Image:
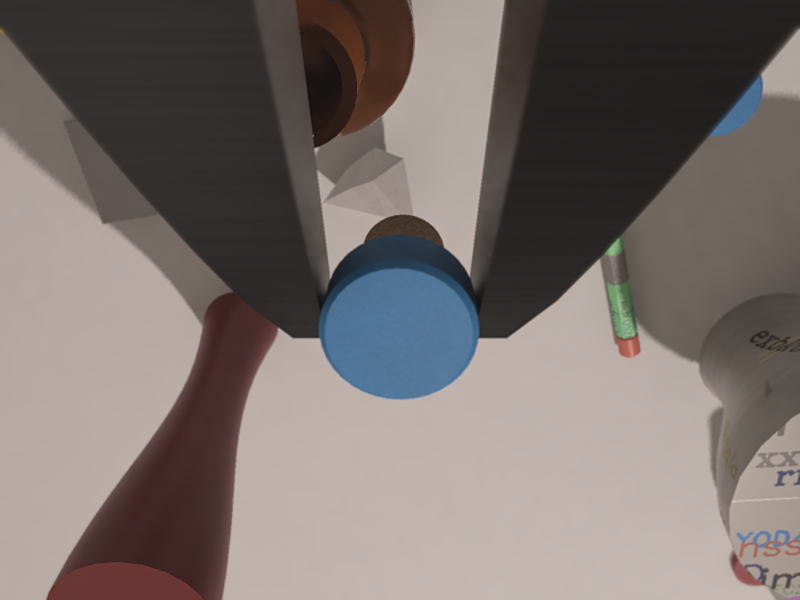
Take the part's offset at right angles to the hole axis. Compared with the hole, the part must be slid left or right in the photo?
Left
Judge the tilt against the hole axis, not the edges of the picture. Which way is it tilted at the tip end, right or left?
right
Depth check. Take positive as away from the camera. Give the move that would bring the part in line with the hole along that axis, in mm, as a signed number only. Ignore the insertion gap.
-25.6
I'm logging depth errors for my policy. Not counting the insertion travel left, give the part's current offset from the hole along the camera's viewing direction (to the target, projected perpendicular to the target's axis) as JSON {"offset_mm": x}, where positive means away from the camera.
{"offset_mm": 25.6}
